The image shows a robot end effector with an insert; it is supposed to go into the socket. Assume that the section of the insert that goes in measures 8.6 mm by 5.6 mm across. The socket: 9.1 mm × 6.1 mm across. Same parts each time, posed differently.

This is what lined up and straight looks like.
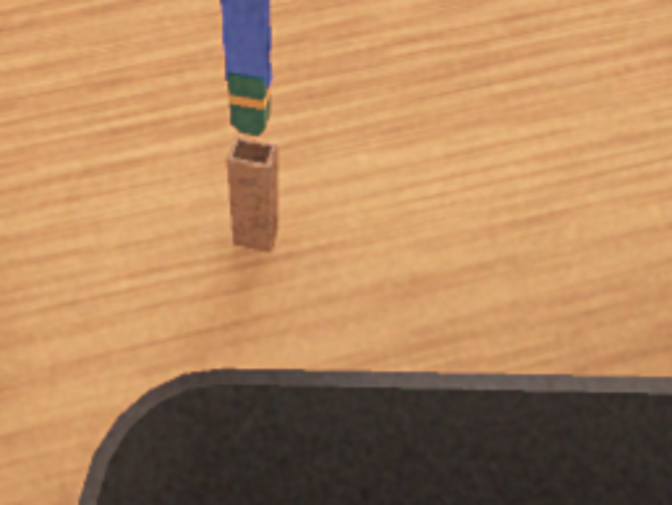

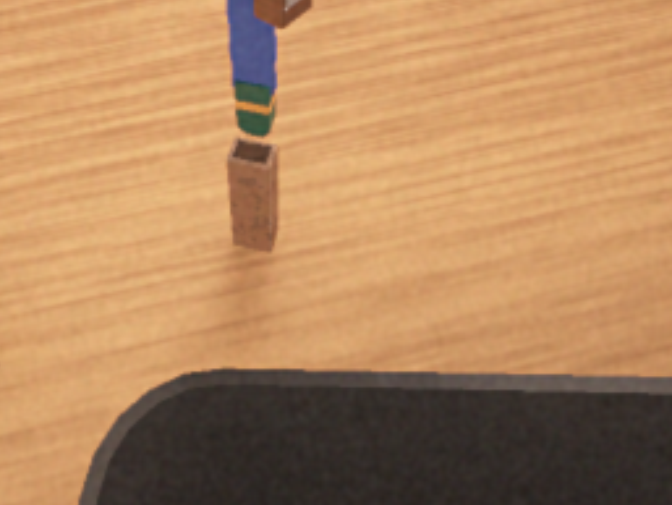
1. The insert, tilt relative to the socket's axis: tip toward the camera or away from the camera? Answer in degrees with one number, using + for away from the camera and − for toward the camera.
4

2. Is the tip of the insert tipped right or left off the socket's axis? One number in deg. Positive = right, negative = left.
0

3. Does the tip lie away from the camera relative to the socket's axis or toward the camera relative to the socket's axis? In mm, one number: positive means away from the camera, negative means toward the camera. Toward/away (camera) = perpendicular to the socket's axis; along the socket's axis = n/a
4.2

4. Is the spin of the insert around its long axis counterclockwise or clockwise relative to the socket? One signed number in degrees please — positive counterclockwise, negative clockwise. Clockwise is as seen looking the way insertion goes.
-1

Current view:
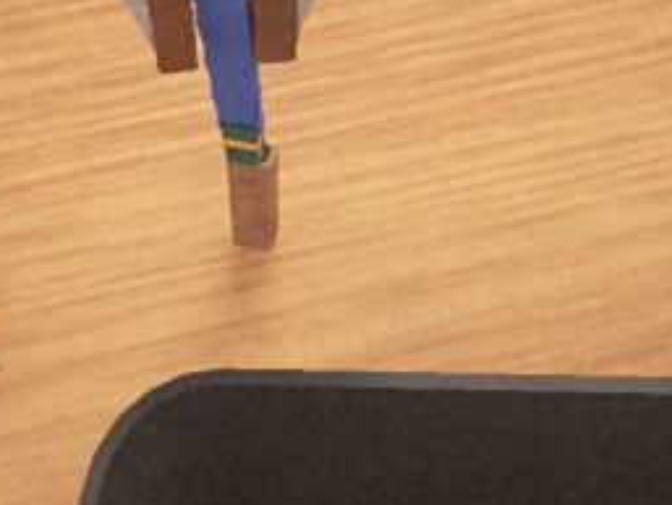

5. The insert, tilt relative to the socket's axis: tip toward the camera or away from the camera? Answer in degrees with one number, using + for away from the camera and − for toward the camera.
12

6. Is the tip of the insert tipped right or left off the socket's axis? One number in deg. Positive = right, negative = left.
3

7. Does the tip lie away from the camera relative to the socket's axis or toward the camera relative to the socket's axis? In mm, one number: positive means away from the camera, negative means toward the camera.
-4.0

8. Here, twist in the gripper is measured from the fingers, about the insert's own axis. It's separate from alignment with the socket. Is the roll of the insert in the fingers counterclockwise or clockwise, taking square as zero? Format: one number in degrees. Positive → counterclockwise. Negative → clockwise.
-19

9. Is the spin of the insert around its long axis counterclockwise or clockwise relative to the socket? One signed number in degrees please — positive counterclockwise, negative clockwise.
2

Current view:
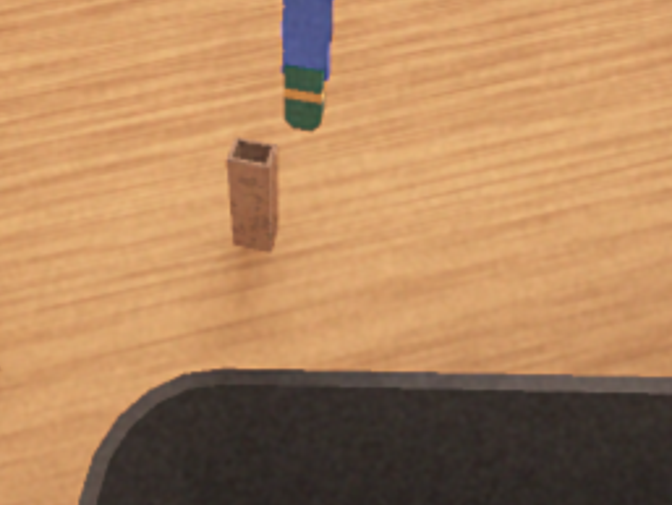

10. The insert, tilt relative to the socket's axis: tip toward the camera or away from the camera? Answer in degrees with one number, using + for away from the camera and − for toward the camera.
0

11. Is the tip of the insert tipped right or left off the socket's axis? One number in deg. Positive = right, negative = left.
0

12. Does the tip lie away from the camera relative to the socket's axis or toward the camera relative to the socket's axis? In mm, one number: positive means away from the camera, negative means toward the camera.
-2.9

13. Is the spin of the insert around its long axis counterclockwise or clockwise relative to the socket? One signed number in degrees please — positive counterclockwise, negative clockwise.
0

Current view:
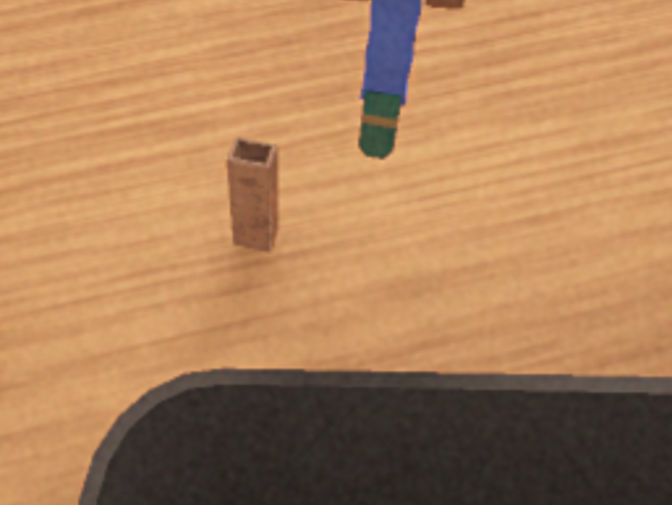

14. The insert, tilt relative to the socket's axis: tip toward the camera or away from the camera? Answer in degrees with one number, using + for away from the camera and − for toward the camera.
-8

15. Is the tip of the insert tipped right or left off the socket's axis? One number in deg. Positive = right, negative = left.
-1

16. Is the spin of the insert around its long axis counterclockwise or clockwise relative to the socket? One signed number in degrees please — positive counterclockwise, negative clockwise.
0

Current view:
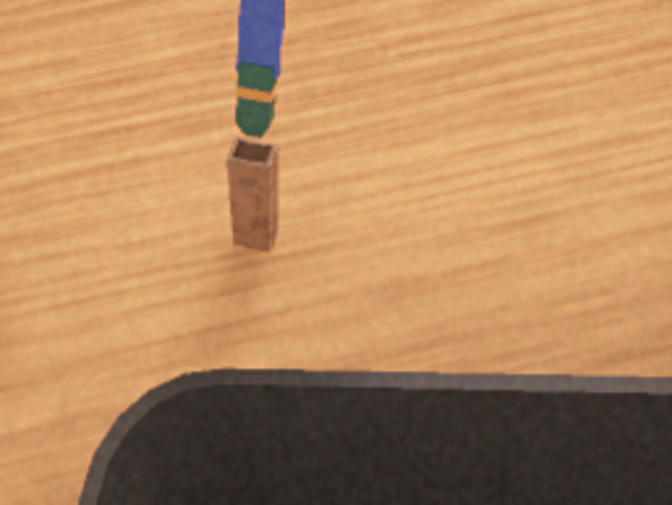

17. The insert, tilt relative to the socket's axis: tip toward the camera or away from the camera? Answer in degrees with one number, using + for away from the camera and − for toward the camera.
-15

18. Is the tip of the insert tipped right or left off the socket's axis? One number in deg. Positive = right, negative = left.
-5

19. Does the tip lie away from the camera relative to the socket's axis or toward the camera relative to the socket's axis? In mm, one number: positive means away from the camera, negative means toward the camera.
1.7

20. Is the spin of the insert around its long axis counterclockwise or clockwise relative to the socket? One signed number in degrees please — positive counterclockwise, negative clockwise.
-1

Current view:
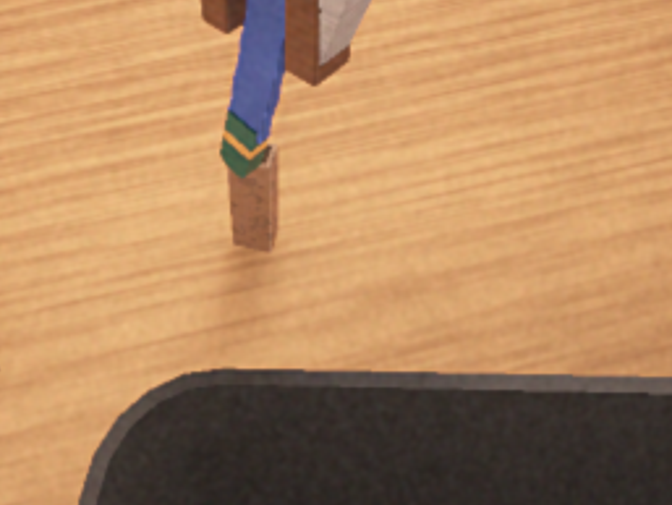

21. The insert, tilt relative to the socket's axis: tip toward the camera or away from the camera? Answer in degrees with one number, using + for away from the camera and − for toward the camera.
6

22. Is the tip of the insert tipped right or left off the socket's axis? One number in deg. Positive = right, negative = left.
-9

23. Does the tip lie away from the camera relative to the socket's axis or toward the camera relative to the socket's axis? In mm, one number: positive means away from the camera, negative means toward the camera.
-9.6

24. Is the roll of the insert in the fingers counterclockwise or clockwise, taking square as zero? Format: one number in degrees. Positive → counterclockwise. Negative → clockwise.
0

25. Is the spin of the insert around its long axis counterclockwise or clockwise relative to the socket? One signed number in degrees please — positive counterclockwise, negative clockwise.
-29

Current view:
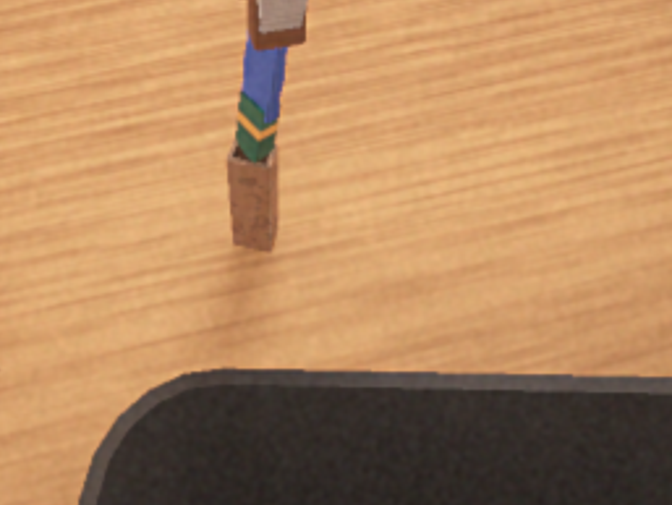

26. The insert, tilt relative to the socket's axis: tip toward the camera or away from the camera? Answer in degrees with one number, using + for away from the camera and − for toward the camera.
1

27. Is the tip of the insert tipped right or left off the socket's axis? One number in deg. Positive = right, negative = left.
-6

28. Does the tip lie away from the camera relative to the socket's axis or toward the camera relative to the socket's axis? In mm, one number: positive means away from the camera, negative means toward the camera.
-1.4

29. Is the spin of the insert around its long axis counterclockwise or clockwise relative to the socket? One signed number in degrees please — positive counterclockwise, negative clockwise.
-37
